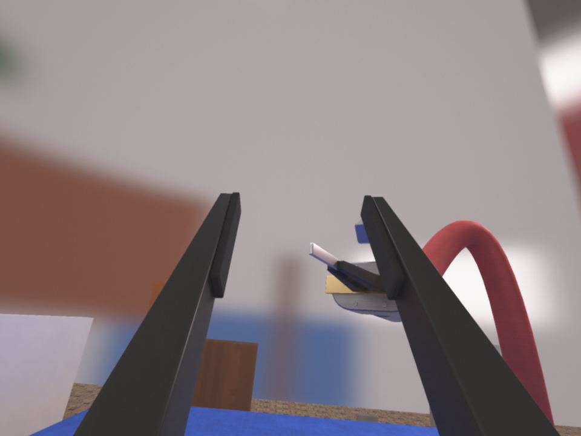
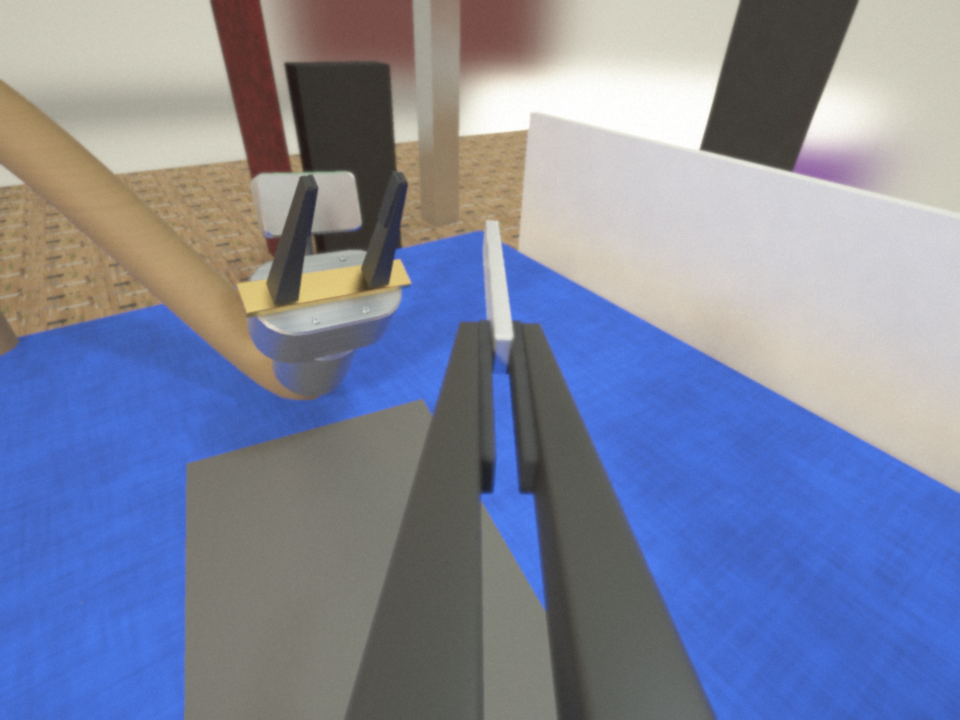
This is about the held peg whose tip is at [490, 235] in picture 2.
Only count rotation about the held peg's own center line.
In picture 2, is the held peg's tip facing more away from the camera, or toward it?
Away

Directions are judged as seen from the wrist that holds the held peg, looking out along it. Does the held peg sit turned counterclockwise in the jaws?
No

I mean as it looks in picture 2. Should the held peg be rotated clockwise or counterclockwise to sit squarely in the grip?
Counterclockwise
